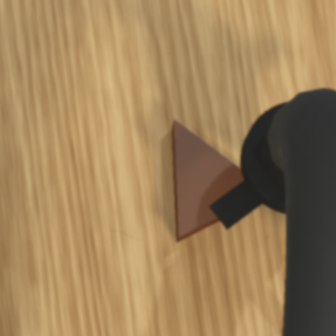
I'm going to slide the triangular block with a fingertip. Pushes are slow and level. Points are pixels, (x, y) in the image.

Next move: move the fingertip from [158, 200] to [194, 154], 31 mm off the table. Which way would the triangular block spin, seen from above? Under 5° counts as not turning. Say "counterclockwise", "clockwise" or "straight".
clockwise
